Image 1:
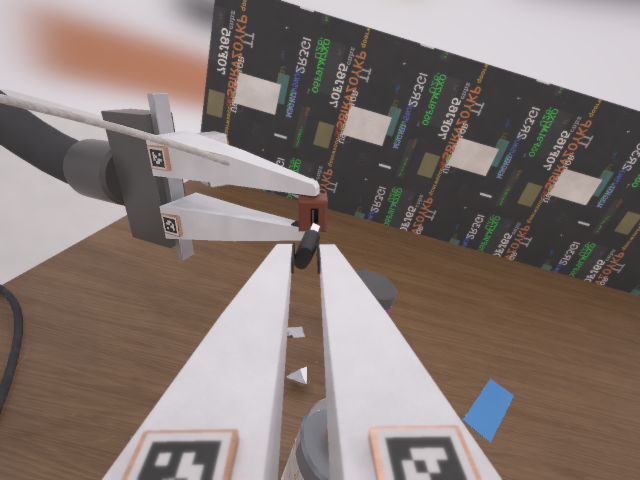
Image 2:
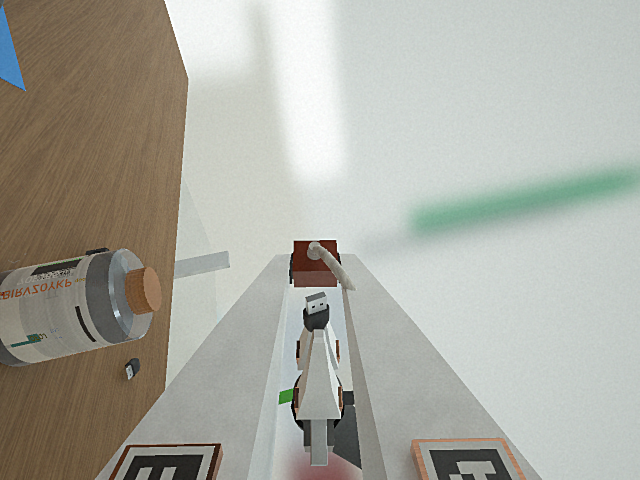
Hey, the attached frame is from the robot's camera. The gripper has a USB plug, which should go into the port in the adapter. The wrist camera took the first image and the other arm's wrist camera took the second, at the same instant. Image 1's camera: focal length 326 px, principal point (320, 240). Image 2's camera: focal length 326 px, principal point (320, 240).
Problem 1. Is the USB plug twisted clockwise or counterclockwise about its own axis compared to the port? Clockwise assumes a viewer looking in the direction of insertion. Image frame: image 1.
Clockwise
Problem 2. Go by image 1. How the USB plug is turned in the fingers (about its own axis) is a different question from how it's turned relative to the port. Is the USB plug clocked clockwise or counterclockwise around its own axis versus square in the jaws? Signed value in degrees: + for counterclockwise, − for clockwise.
-21
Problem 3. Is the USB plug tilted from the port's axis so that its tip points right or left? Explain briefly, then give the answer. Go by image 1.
Tip at (312, 233)
30 mm back along its center line: (303, 258)
If it were straight, that would be at (313, 259)
The difference has a component of 10.4 px left
At about 2.05 px/mm, that's 10.4 / 2.05 = 5.1 mm
Its back end leans asin(5.1 / 30) = 10° that way, so its tip points right
Final answer: Right
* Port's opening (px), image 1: (314, 217)
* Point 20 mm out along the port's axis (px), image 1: (315, 230)
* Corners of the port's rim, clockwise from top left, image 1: (310, 208), (318, 208), (318, 226), (310, 226)
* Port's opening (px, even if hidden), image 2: (315, 271)
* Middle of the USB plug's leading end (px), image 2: (316, 296)
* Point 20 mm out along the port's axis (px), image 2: (315, 290)
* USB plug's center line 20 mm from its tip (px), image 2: (316, 316)
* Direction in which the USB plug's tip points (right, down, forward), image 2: [0.00, -0.75, -0.66]
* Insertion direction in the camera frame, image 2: [0.01, -0.62, -0.78]
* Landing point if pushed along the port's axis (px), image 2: (315, 273)
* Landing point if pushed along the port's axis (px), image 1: (312, 216)
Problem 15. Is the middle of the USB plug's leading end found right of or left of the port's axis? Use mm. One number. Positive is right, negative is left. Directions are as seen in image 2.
0.4
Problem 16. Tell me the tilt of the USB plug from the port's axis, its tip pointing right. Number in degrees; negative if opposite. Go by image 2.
0
